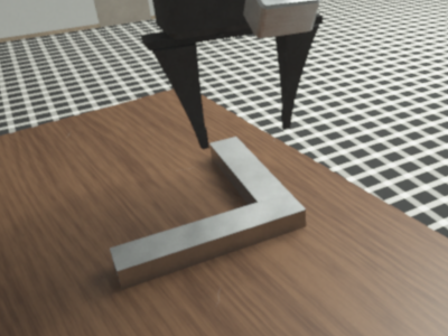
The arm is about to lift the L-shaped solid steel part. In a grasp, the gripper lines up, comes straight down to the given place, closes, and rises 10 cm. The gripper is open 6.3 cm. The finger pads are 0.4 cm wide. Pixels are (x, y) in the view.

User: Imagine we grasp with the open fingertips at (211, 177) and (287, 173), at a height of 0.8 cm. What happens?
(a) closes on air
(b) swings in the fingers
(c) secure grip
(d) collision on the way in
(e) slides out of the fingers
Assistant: b
